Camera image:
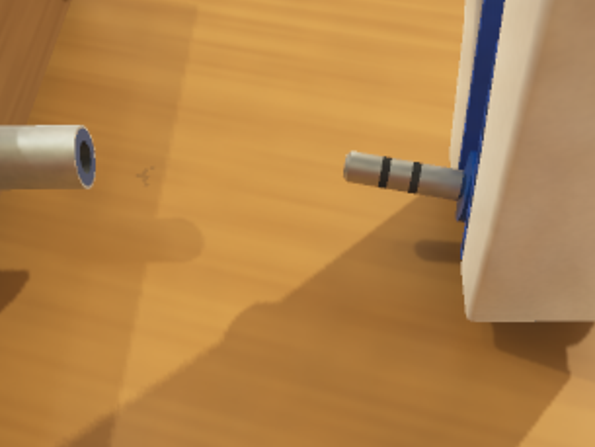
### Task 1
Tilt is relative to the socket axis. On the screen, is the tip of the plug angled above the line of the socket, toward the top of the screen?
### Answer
Yes
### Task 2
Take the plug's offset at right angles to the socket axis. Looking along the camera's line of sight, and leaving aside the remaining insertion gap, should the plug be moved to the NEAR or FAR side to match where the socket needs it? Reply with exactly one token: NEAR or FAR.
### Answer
FAR
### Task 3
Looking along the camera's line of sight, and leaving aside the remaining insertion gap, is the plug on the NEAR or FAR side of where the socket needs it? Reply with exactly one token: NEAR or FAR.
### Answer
NEAR
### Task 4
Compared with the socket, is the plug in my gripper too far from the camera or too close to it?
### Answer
It's too close to the camera.
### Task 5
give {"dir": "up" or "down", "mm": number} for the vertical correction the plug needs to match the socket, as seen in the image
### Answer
{"dir": "up", "mm": 1.2}
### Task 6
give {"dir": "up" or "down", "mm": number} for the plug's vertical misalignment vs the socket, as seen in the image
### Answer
{"dir": "down", "mm": 1.2}
